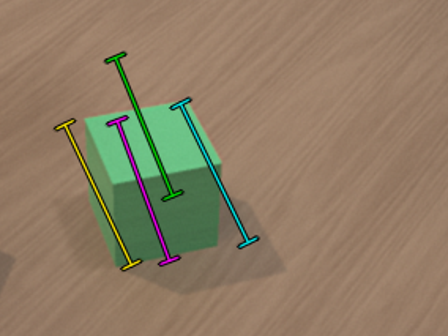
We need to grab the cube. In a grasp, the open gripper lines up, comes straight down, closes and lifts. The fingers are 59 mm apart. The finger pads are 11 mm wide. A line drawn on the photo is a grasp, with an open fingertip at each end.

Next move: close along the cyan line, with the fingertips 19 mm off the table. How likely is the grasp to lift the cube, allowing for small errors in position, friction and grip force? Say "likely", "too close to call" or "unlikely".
likely
